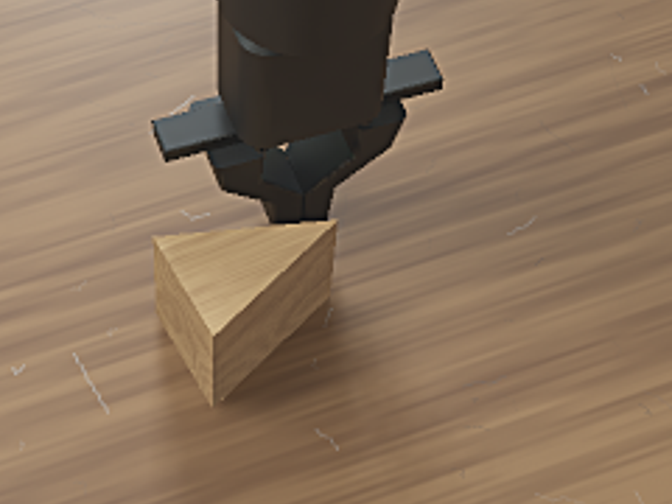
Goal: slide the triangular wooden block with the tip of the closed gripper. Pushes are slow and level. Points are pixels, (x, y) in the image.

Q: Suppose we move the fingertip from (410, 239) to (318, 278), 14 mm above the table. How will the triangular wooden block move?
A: It slides along with almost no turn.

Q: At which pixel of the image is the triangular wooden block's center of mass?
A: (234, 302)

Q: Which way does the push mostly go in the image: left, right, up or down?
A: left
